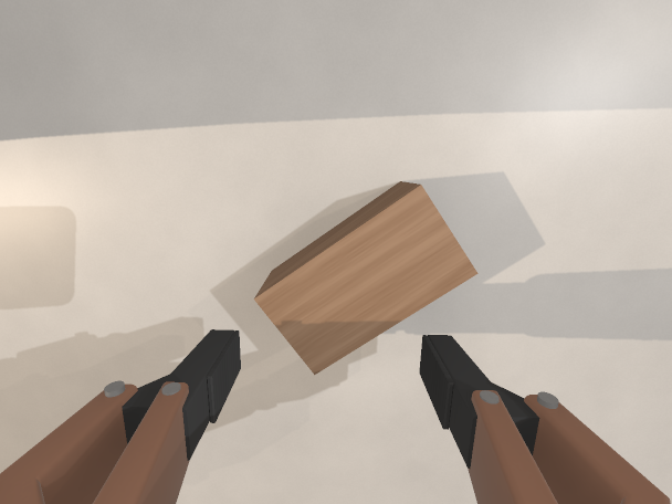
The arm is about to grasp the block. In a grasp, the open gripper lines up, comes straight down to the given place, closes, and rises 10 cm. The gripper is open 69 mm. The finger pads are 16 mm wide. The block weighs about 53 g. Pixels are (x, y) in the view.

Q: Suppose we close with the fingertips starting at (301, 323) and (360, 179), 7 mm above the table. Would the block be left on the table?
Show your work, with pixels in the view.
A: Way in: a finger hits the block at (313, 364).
Answer: Yes
